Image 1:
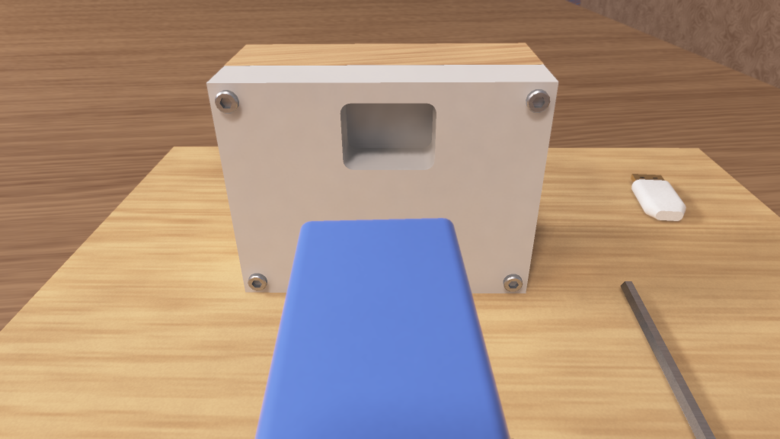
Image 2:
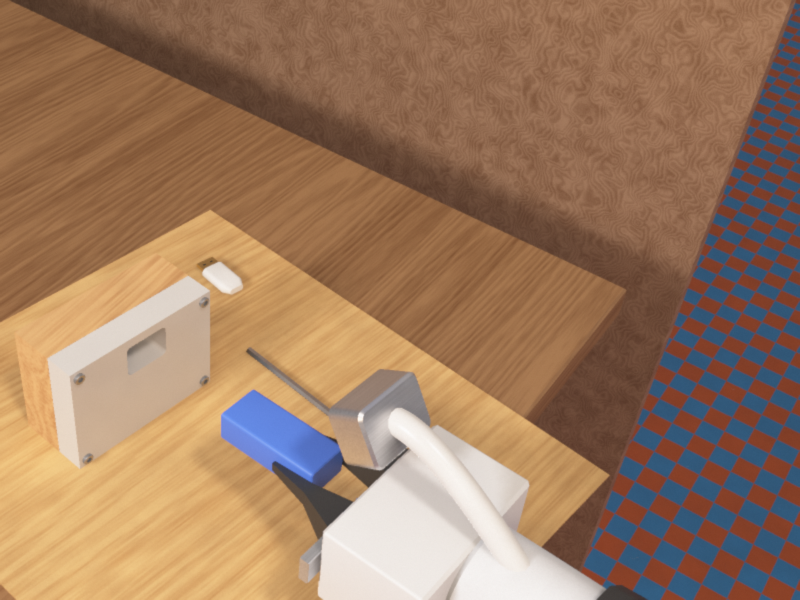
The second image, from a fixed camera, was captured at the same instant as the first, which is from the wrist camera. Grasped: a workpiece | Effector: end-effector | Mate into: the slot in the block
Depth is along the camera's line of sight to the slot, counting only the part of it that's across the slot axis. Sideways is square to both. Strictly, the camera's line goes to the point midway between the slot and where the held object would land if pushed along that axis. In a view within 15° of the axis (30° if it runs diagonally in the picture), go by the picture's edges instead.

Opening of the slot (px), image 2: (146, 351)
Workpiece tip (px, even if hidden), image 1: (378, 264)
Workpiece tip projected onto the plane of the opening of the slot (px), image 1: (387, 119)
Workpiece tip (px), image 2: (237, 412)
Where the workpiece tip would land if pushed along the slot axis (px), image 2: (146, 344)
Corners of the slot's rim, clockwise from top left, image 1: (339, 103), (436, 103), (434, 169), (343, 169)
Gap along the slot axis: 76 mm
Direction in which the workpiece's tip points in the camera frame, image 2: [-0.80, -0.45, 0.40]
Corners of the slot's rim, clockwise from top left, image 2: (126, 349), (165, 325), (166, 352), (128, 376)
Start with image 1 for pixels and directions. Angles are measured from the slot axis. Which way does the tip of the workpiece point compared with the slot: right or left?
Left
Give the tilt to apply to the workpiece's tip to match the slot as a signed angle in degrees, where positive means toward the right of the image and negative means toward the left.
+3°
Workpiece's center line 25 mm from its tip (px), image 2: (271, 435)
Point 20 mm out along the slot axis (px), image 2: (170, 368)
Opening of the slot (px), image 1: (388, 137)
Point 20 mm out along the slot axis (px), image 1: (387, 165)
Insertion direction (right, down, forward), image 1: [0.02, -0.51, 0.86]
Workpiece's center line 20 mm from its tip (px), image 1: (380, 339)
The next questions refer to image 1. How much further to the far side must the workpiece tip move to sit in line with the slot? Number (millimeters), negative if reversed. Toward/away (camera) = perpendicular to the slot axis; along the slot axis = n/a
6
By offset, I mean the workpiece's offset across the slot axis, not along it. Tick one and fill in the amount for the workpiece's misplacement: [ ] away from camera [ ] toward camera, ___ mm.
Toward camera, 6 mm
